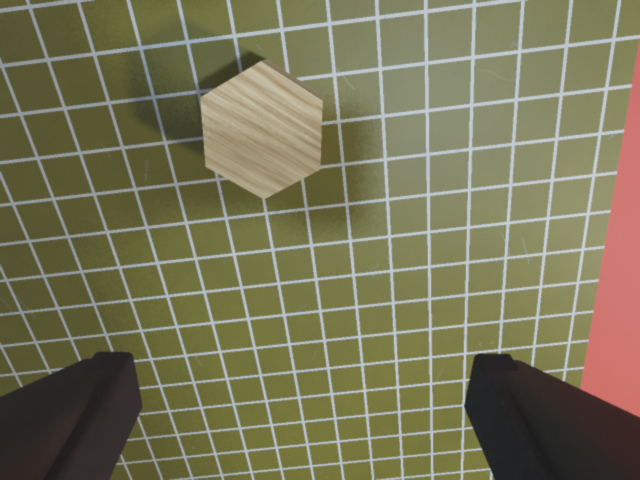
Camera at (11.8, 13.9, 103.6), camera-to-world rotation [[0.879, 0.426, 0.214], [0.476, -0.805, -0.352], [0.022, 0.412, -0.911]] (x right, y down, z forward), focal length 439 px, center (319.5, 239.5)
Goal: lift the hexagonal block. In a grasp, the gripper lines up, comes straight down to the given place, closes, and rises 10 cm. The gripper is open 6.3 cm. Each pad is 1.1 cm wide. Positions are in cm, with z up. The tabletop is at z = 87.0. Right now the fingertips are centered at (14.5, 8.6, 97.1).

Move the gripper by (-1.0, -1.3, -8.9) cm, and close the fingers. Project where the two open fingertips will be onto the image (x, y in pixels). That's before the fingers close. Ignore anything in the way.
(184, 231) and (350, 233)

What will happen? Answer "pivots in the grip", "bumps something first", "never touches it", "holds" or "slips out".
never touches it

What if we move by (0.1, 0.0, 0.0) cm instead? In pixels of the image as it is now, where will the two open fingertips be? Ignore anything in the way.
(145, 382) and (473, 383)

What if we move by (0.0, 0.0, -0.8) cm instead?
(152, 352) and (455, 354)
